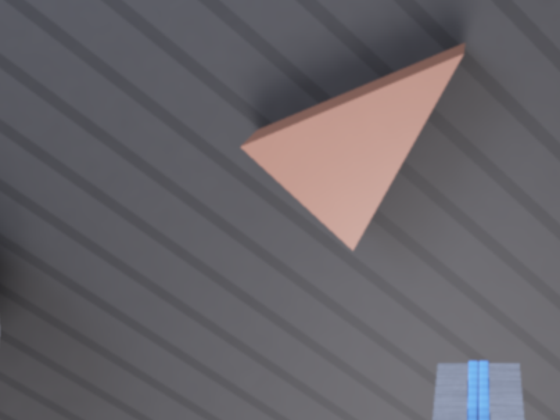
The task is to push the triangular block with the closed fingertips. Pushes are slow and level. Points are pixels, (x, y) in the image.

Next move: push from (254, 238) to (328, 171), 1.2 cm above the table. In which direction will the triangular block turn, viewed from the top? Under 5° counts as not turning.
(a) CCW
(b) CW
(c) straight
c
